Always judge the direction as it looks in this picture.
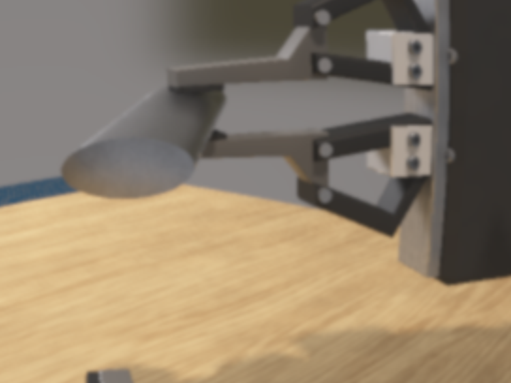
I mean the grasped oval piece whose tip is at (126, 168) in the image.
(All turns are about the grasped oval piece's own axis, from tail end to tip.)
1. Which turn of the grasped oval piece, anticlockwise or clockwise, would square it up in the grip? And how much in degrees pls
Clockwise, 2°

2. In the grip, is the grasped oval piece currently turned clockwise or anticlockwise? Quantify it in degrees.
Anticlockwise, 2°
